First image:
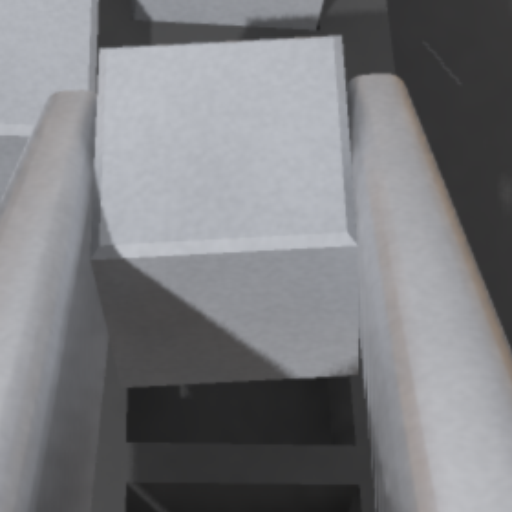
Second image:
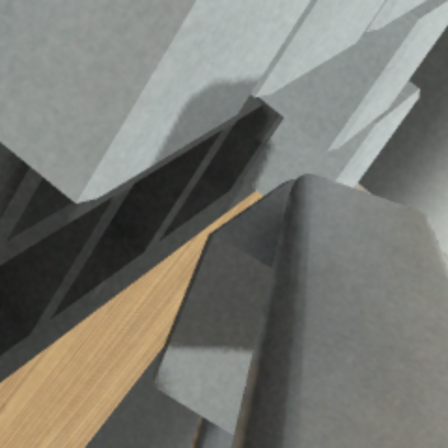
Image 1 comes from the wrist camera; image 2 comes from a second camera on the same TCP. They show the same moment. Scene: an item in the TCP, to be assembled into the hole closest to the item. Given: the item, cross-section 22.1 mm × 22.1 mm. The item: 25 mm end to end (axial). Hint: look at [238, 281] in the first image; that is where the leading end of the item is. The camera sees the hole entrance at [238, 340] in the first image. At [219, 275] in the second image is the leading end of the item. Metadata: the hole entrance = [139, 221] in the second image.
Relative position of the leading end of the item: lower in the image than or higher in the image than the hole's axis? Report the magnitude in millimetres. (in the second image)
higher, 1.1 mm
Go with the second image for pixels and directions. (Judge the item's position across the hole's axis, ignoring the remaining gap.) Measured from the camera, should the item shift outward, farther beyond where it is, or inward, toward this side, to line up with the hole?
Outward
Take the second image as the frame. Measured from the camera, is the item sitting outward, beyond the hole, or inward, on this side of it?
Inward
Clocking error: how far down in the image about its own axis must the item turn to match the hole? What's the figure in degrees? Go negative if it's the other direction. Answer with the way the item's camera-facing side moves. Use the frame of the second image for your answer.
1
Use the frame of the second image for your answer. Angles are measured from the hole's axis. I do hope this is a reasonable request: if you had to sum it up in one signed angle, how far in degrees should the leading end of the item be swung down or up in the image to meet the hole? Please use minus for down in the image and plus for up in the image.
+8°
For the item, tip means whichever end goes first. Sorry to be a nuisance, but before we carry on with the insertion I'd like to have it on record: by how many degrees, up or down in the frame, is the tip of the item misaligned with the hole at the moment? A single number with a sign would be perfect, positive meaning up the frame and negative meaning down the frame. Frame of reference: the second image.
-8°
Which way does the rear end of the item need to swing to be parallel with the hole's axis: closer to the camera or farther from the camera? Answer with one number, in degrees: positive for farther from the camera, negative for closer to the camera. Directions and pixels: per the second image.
7
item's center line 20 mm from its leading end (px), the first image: [225, 166]
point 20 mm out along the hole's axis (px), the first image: [265, 234]
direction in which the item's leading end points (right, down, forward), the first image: [0.03, 0.65, 0.76]
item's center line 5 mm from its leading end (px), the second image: [253, 295]
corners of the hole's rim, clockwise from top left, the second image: [134, 183], [223, 128], [143, 252], [49, 320]
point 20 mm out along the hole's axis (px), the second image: [263, 321]
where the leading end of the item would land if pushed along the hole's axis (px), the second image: [143, 213]
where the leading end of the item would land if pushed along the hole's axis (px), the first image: [223, 344]
